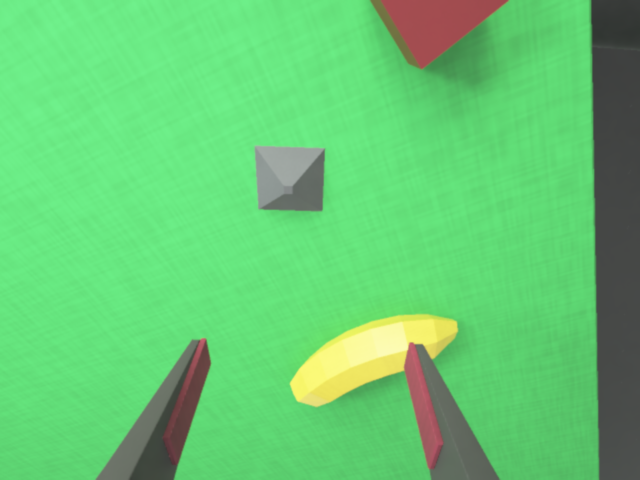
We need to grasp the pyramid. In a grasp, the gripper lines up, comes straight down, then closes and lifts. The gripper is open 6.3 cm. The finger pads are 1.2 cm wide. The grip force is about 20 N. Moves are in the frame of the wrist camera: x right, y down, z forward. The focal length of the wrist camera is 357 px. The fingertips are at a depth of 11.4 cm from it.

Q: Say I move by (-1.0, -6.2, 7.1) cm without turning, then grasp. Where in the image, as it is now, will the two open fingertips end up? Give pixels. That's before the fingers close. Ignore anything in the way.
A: (232, 189) and (353, 192)

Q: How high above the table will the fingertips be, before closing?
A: 0.7 cm

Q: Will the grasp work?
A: No.

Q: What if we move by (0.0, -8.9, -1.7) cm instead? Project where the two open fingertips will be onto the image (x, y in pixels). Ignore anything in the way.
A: (190, 43) and (420, 49)

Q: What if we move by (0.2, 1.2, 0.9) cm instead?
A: (222, 376) and (404, 380)

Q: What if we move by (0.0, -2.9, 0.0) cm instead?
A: (209, 259) and (405, 263)

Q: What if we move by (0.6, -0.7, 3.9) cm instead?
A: (252, 305) and (398, 308)

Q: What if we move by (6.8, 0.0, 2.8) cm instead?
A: (401, 327) and (558, 330)

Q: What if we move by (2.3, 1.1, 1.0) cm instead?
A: (283, 372) and (463, 375)

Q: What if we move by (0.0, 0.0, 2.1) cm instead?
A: (226, 333) and (392, 336)

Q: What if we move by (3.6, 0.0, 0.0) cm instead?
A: (321, 350) and (516, 354)
